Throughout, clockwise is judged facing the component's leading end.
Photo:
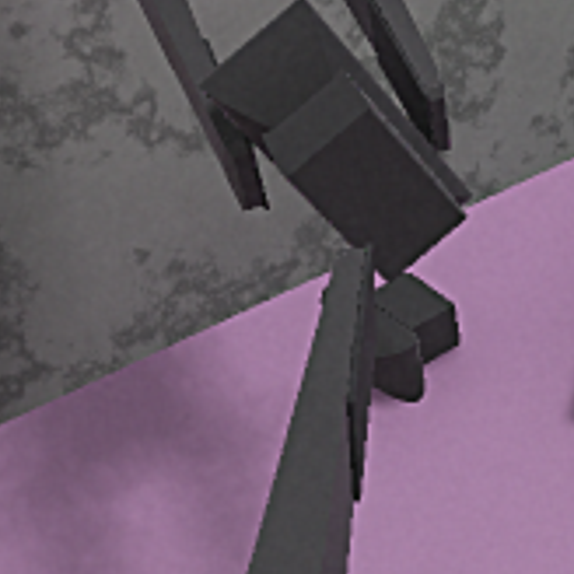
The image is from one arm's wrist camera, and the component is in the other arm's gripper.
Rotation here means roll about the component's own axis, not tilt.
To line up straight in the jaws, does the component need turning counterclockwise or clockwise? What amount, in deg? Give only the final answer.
Clockwise, 26°
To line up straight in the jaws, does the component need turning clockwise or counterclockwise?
Clockwise
